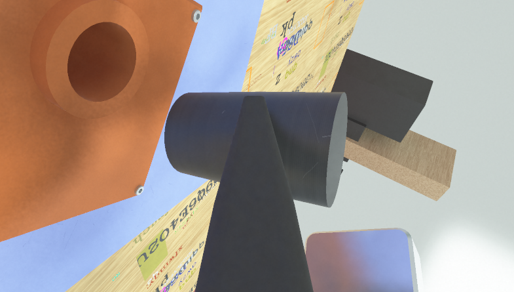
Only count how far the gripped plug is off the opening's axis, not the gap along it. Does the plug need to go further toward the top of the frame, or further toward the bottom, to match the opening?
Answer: Further toward the top

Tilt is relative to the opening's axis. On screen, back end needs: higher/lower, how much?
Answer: Lower, 18°

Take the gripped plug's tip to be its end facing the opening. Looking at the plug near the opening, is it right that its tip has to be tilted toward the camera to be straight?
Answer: Yes

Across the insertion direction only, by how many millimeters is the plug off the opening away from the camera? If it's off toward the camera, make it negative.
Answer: +1.1 mm

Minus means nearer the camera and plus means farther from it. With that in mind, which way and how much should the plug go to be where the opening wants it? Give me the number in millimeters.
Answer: -1.1 mm

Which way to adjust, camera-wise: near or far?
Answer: Near.
